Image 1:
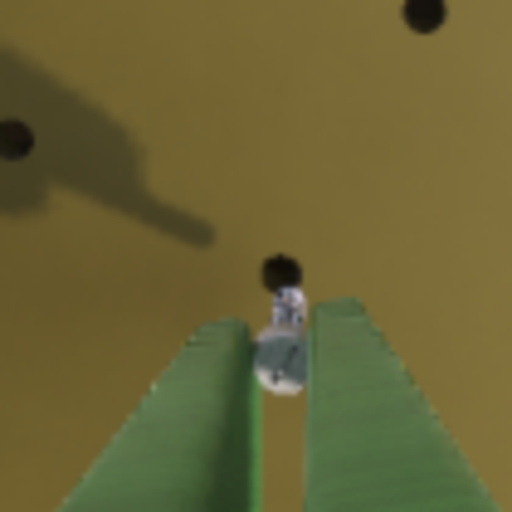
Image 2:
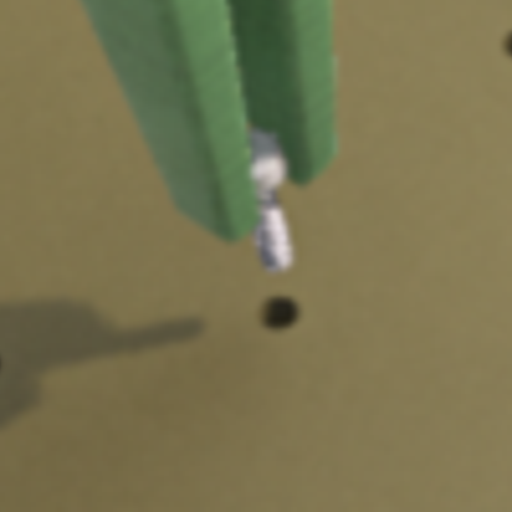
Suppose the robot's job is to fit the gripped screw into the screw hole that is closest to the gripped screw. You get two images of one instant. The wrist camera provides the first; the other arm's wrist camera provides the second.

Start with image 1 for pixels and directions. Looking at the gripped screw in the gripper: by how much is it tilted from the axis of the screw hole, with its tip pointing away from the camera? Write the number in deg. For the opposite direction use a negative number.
0
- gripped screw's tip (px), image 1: (289, 301)
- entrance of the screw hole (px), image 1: (281, 275)
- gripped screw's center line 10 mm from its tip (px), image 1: (285, 337)
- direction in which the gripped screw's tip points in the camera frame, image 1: [0.07, -0.26, 0.96]
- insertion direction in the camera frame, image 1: [0.07, -0.26, 0.96]
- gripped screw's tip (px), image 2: (275, 259)
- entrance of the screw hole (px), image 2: (278, 312)
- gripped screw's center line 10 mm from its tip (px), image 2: (260, 196)
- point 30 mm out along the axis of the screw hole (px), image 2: (231, 119)
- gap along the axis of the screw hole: 8 mm
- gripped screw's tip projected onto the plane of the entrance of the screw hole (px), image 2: (287, 308)
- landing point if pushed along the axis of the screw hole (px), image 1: (291, 276)

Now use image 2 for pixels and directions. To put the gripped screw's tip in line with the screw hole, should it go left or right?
left

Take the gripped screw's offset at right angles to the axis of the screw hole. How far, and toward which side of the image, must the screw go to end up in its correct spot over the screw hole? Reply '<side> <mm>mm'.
left 1mm
